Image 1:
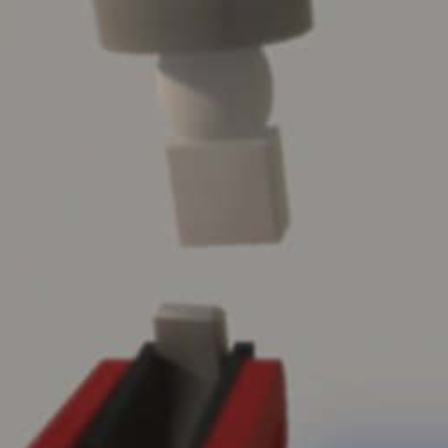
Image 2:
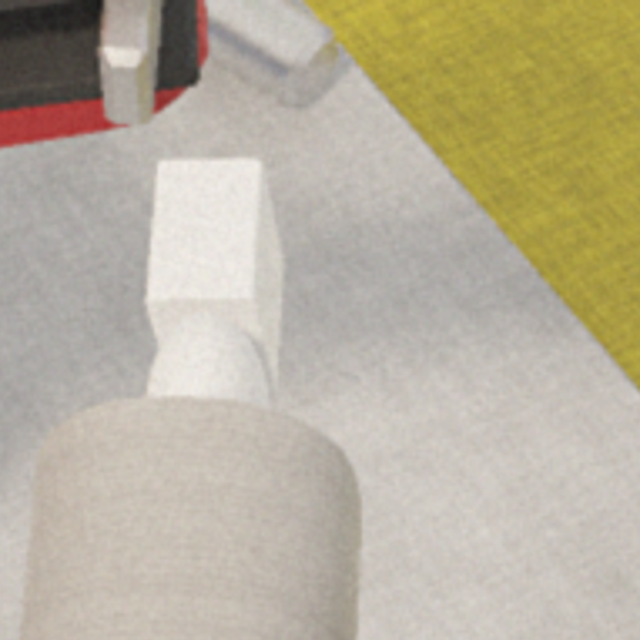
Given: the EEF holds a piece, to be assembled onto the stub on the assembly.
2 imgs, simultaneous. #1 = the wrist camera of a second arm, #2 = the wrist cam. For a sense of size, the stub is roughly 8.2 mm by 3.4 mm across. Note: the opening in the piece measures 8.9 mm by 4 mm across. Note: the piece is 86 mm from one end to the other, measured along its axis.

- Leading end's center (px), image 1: (235, 235)
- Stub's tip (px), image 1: (187, 307)
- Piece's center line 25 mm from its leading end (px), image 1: (206, 19)
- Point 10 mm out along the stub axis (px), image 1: (178, 225)
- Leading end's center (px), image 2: (222, 212)
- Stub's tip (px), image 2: (125, 95)
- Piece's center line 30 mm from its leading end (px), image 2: (197, 575)
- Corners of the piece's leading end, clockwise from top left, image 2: (156, 157), (262, 156), (284, 263), (185, 264)
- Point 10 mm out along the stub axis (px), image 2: (115, 213)
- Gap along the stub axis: 6.5 mm
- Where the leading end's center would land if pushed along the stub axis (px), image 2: (227, 138)
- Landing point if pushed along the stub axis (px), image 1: (240, 286)
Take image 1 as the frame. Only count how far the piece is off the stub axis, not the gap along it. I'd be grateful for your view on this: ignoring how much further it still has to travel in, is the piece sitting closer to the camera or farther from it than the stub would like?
farther
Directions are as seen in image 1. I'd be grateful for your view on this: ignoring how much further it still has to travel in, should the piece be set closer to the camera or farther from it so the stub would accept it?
closer
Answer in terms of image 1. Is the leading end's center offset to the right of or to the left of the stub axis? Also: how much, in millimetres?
Right, 6.4 mm
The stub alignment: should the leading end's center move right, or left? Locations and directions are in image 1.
Left
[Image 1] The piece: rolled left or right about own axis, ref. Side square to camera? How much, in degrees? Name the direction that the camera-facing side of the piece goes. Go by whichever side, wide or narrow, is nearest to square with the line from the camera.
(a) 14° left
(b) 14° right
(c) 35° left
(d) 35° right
a
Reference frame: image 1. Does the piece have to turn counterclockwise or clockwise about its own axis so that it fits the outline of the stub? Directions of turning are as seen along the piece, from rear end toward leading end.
Clockwise
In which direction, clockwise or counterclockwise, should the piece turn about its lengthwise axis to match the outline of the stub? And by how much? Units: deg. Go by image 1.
Clockwise, 8°
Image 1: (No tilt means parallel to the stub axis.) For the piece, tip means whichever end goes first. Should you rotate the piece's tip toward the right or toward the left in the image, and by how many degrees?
Toward the left, 2°
